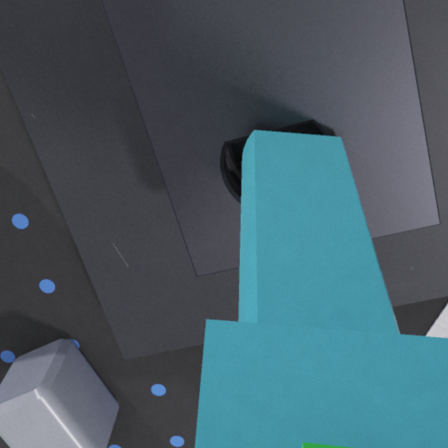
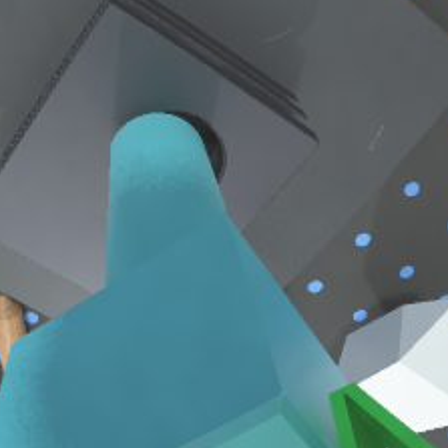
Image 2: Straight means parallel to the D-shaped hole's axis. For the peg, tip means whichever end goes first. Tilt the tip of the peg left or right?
Right

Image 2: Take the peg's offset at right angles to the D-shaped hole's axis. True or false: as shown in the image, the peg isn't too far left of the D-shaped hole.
False

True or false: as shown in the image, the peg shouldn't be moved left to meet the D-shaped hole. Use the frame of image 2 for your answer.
True

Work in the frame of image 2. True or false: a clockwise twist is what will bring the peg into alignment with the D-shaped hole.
False

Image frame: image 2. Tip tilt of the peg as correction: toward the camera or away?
As correction, the tip should be tilted 5° toward the camera.

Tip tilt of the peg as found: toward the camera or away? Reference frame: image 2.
As found, the tip is tilted 5° away from the camera.

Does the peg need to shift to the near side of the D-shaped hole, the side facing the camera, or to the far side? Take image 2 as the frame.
far

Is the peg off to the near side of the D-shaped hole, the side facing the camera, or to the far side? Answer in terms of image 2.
near
